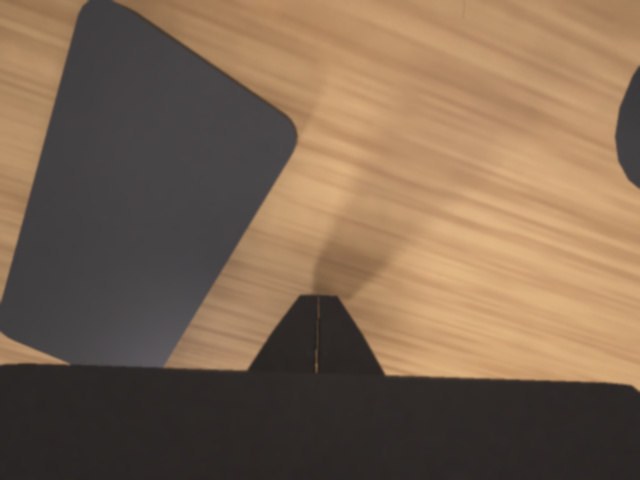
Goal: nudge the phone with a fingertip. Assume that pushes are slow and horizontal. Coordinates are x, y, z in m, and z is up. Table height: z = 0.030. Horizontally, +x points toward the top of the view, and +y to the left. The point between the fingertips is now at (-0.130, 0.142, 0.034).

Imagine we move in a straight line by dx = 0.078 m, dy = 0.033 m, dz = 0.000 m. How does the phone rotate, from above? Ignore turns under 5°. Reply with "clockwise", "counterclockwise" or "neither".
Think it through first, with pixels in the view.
The push goes from (318, 308) to (211, 106).
In the view, it goes mostly up.
The center of mass is at (131, 242).
The push's line passes right of the center of mass.
Pushing up, right of the center of mass, turns it counterclockwise.
Answer: counterclockwise
